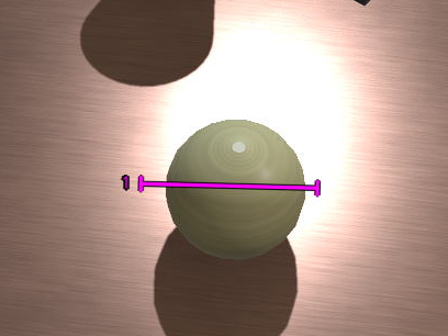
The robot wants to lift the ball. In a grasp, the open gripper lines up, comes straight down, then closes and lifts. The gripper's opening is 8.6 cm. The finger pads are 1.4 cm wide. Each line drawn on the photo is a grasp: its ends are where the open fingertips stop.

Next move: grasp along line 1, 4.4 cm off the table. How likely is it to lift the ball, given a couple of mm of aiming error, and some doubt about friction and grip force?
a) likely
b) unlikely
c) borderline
a
